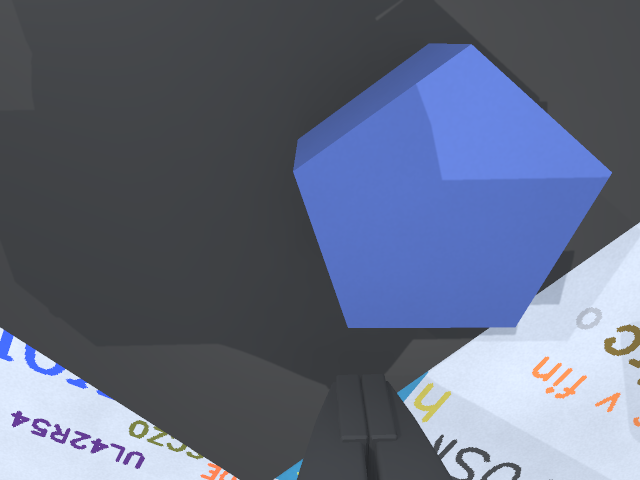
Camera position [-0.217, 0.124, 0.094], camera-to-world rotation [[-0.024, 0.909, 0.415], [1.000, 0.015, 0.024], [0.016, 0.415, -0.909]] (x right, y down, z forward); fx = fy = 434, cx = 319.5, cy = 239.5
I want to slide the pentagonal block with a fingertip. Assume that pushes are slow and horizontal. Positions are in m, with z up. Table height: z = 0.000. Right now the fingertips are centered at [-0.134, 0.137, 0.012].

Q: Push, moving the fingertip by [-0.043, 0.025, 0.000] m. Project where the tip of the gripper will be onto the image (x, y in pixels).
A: [488, 250]

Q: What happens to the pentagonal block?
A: It slides, and turns counterclockwise by about 20° (seen from above).
